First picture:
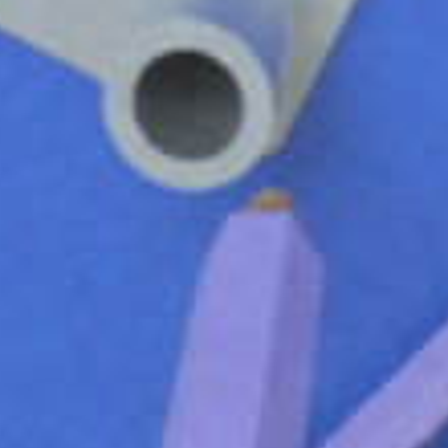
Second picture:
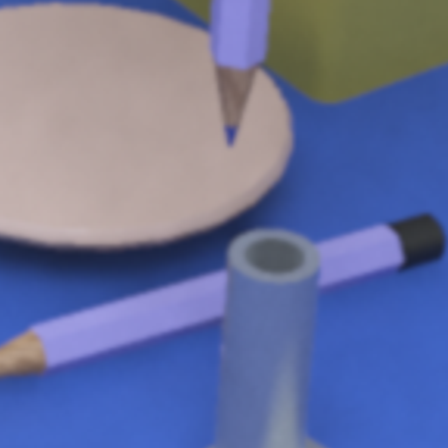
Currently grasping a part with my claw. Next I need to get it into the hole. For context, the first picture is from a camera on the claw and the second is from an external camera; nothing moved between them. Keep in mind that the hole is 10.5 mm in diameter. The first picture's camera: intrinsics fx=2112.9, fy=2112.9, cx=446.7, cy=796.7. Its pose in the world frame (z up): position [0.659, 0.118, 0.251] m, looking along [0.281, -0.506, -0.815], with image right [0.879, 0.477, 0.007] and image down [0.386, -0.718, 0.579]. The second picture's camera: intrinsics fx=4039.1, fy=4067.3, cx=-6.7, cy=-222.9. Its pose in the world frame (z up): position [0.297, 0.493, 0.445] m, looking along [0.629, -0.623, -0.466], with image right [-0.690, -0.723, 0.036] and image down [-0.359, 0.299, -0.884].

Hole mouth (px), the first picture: (188, 106)
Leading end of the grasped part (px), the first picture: (277, 186)
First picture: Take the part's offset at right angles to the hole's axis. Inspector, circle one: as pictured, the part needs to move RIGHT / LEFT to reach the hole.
Left
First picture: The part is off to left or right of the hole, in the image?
Right
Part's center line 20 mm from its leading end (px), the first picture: (261, 274)
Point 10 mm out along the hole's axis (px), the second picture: (278, 206)
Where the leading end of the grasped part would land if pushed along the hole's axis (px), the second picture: (222, 242)
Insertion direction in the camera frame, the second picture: [-0.04, 0.88, 0.47]
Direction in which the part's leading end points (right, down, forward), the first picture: [-0.01, -0.58, 0.82]
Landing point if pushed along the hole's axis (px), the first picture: (289, 113)
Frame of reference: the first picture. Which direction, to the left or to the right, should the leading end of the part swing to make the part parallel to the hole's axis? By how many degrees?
0 degrees
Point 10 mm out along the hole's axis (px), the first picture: (177, 141)
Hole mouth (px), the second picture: (274, 256)
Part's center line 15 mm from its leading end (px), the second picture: (235, 69)
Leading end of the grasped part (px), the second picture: (230, 145)
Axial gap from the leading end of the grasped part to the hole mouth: 0.0197 m
